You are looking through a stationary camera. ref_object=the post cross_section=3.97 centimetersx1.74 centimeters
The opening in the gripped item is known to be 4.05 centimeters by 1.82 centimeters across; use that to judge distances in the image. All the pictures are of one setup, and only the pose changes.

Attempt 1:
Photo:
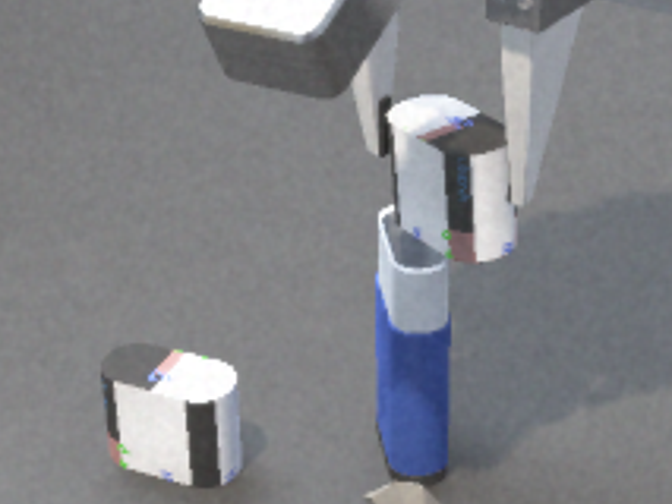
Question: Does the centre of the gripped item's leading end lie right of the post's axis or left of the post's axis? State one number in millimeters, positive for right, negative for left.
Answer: 12.7
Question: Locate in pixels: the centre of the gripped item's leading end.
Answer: (455, 230)
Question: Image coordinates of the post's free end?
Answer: (412, 237)
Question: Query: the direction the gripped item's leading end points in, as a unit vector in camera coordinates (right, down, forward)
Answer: [0.12, 0.79, 0.61]
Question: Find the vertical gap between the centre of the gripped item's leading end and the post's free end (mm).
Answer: 2.4 mm

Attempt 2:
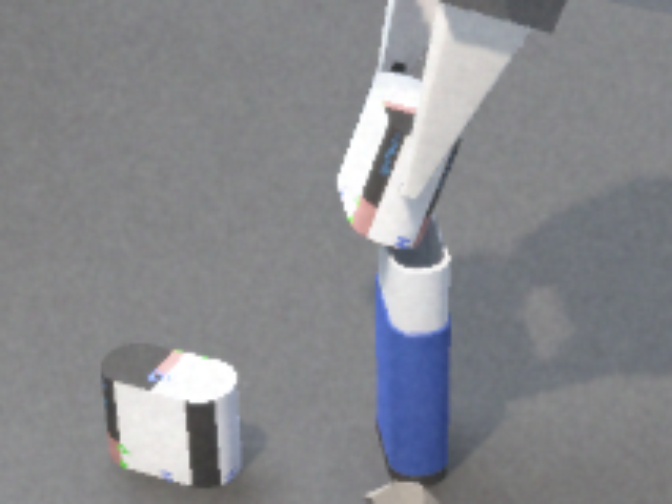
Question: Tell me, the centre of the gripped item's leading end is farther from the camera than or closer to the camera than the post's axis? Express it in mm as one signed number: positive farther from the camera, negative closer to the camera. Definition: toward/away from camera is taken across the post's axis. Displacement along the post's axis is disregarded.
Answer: 9.2
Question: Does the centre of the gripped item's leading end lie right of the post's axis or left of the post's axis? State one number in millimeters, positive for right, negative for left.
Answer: -10.4
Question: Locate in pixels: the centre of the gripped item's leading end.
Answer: (378, 209)
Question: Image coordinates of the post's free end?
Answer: (412, 237)
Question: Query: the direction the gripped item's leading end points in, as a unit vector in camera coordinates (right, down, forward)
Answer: [-0.30, 0.76, 0.58]
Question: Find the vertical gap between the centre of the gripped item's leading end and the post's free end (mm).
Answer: 4.4 mm

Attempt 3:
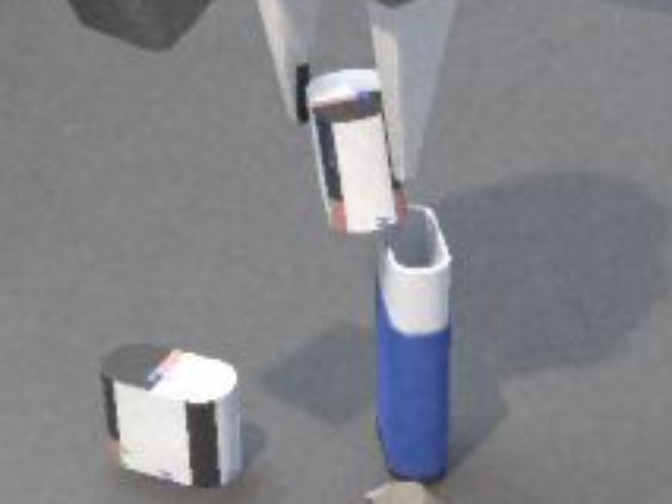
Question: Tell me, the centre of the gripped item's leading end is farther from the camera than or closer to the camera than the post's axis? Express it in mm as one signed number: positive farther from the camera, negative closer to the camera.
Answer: 10.3
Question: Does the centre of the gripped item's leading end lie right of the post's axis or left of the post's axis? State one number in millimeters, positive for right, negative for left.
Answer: -14.7
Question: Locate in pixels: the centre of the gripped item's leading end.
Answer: (363, 203)
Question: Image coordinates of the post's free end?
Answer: (412, 237)
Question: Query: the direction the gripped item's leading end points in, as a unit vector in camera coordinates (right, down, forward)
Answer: [0.17, 0.83, 0.53]
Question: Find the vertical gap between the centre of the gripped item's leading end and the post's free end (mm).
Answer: 6.0 mm

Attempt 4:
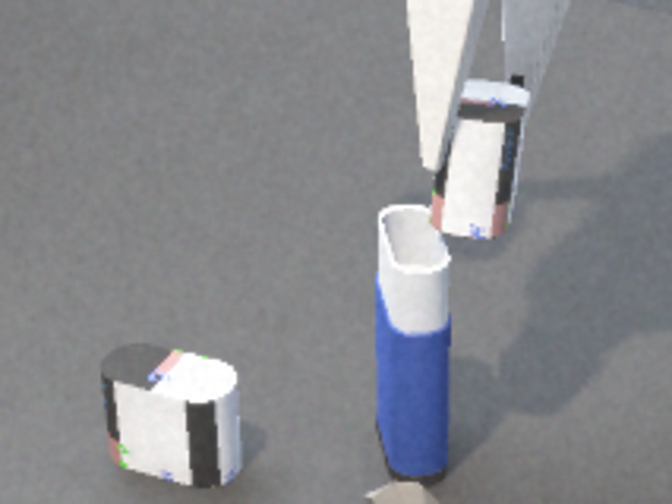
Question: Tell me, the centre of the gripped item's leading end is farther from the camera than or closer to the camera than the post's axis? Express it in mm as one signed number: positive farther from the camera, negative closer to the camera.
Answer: 4.2
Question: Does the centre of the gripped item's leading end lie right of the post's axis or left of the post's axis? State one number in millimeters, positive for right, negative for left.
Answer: 17.5
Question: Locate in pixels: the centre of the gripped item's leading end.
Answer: (472, 213)
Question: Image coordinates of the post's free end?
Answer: (412, 237)
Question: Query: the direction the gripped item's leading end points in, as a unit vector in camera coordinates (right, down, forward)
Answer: [-0.07, 0.87, 0.48]
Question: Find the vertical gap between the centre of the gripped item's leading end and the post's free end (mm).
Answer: 5.8 mm

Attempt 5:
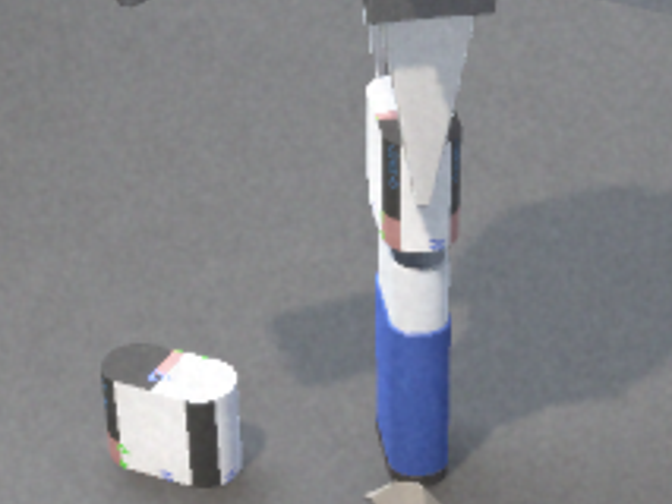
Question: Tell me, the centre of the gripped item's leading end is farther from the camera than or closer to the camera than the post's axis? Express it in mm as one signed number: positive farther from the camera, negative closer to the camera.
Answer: 0.0
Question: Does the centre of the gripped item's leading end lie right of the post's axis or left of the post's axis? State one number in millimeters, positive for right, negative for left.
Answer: 0.0
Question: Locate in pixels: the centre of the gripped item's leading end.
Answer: (413, 213)
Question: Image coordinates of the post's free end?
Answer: (412, 237)
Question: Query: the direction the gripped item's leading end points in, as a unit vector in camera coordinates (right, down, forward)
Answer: [0.05, 0.76, 0.65]
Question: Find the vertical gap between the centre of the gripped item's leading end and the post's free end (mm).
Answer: 8.3 mm

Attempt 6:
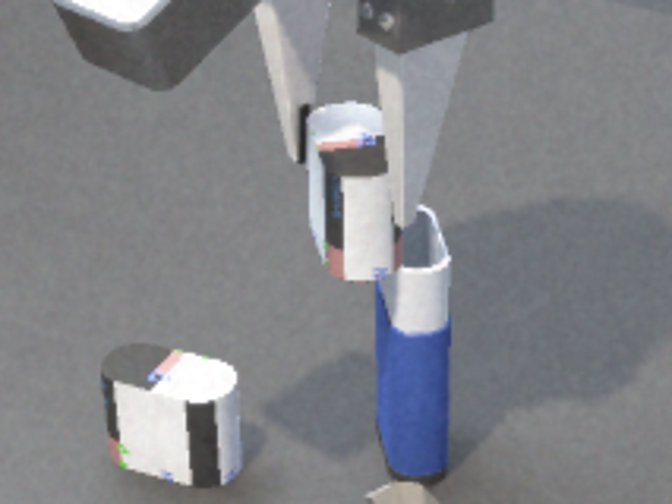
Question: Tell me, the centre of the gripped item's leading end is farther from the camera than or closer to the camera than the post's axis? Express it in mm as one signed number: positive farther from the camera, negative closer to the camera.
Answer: -2.0
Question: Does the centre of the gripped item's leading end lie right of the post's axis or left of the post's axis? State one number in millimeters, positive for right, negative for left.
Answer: -17.3
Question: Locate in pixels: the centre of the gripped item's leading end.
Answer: (355, 241)
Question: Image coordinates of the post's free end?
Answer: (412, 237)
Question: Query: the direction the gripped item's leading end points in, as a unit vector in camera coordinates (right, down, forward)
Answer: [0.05, 0.76, 0.65]
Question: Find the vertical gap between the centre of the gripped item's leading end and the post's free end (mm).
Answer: 0.2 mm

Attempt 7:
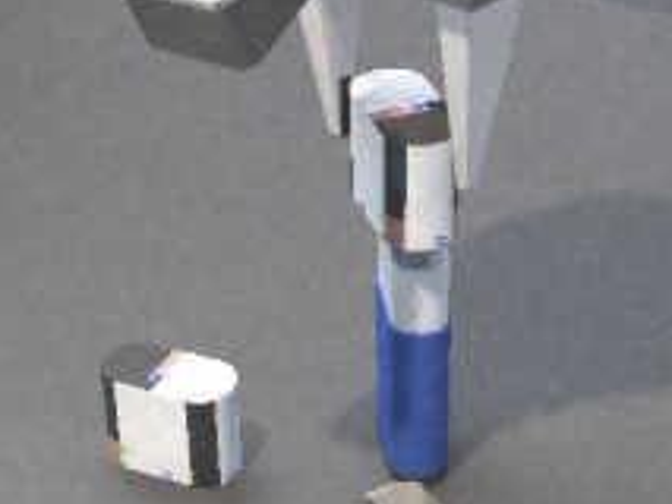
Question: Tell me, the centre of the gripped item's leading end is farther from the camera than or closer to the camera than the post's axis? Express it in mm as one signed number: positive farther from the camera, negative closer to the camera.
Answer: -4.7
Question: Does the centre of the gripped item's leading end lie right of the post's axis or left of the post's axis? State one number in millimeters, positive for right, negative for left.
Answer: -2.8
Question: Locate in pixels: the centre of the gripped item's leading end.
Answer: (403, 210)
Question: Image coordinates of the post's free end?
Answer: (412, 237)
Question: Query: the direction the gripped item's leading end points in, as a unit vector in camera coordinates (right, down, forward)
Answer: [0.04, 0.74, 0.67]
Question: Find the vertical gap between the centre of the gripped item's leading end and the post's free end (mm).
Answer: 12.1 mm

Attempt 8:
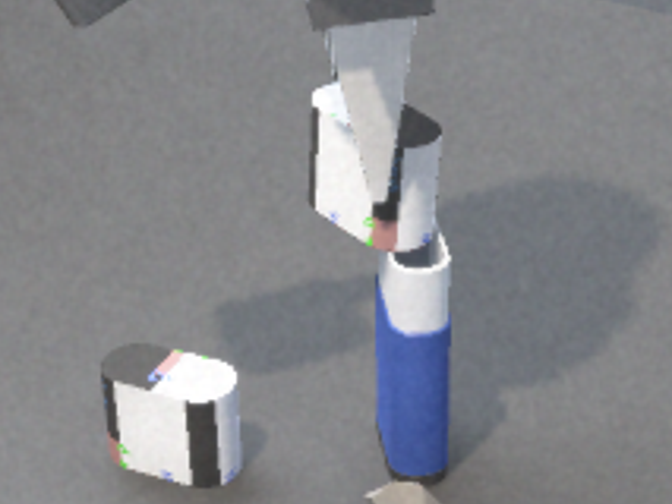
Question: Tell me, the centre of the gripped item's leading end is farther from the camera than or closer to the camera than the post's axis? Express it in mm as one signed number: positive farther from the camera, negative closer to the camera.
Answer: 10.5
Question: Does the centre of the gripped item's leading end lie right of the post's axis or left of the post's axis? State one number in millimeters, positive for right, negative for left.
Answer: -12.9
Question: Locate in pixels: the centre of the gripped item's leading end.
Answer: (369, 216)
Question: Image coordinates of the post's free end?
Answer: (412, 237)
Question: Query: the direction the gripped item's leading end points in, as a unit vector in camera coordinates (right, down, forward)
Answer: [-0.02, 0.76, 0.65]
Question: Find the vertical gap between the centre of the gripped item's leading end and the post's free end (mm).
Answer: 1.3 mm
